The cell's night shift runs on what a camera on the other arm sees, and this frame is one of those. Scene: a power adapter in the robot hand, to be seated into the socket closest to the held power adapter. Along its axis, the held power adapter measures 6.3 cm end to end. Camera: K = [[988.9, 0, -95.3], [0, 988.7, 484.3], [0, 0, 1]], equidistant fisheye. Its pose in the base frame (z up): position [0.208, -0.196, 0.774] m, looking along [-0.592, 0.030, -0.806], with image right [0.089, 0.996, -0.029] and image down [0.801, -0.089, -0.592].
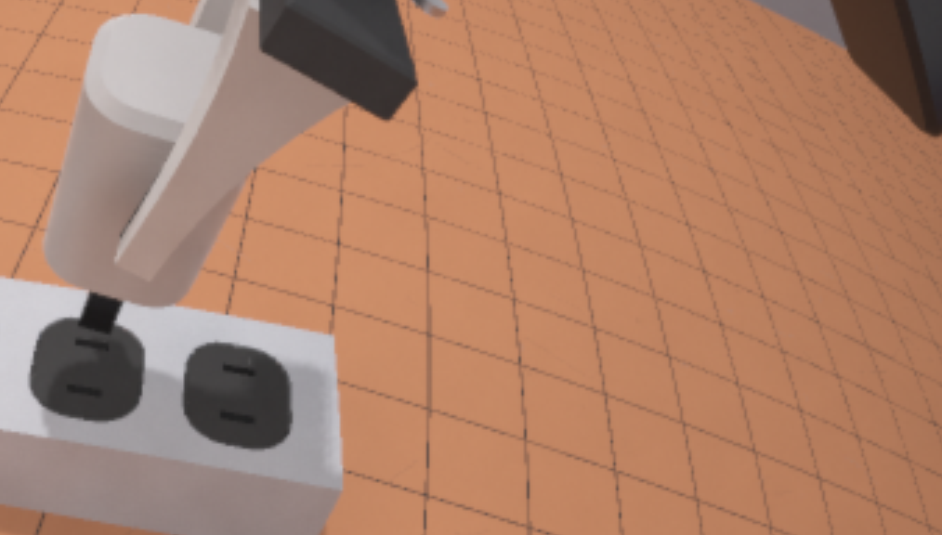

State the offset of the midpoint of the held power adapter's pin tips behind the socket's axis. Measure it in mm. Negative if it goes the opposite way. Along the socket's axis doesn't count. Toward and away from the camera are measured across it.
5.6

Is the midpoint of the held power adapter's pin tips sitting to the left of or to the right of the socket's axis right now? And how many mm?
Right, 0.3 mm

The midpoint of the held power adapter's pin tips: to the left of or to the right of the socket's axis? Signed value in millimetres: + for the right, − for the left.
0.3

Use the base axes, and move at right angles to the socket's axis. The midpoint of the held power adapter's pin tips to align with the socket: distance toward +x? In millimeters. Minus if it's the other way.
5.2

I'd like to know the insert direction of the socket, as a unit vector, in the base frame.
[0.00, 0.00, -1.00]

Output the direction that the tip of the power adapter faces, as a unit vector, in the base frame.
[-0.29, -0.02, -0.96]

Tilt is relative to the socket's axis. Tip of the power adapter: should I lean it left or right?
Right.

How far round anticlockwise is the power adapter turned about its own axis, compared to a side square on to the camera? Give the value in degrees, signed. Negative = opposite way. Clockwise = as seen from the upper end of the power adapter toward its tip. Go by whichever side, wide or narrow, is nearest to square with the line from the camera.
6.6

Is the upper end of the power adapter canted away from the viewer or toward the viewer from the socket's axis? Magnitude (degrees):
Toward, 15.6°

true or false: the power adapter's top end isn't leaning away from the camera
true
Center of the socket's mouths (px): (88, 366)
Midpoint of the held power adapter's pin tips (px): (100, 300)
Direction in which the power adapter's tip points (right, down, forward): [-0.02, 0.34, 0.94]
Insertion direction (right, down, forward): [0.03, 0.59, 0.81]
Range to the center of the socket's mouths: 19.4 cm
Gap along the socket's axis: 12.8 mm
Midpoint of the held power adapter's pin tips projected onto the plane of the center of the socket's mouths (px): (93, 347)
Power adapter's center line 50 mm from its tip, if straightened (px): (133, 71)
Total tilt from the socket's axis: 16.9°
